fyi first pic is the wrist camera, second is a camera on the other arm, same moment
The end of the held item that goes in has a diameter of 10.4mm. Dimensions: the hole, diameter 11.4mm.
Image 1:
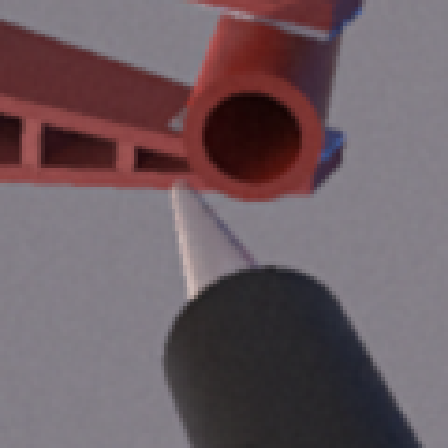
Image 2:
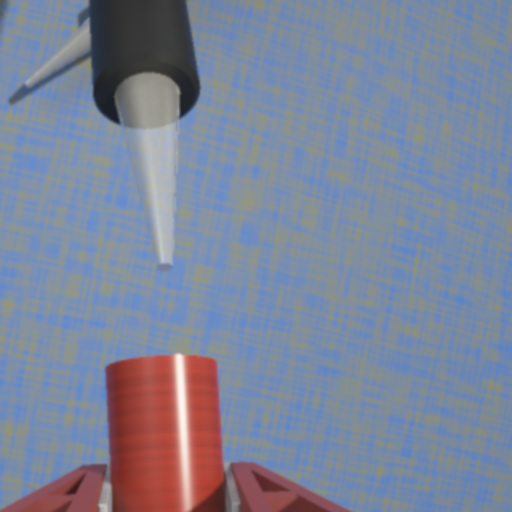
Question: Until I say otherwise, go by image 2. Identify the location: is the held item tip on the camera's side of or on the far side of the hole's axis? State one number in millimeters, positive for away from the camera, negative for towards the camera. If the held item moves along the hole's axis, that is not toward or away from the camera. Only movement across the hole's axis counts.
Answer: -6.2

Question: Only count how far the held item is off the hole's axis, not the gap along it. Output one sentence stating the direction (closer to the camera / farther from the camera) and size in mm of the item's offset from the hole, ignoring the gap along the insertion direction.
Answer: The item is 6.2 mm closer to the camera.

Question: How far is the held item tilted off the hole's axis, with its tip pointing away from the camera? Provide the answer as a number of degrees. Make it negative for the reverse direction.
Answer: -19

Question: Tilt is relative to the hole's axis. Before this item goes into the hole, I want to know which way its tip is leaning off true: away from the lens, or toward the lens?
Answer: Toward the lens

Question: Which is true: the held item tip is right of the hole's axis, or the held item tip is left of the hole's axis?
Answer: right

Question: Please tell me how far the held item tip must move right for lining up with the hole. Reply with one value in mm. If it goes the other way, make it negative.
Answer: -1.3
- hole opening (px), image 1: [252, 138]
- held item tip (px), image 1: [181, 188]
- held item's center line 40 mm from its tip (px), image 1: [269, 375]
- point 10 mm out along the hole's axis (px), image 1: [242, 175]
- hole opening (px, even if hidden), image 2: [161, 365]
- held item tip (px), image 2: [164, 267]
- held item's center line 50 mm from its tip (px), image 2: [140, 37]
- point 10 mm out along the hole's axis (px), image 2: [157, 297]
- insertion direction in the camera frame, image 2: [0.05, 1.00, -0.07]
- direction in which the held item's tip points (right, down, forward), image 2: [0.08, 0.92, -0.39]
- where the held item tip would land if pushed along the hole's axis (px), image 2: [170, 357]
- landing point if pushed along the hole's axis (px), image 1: [196, 141]

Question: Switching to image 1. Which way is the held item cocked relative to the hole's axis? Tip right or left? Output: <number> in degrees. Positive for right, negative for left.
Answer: -18
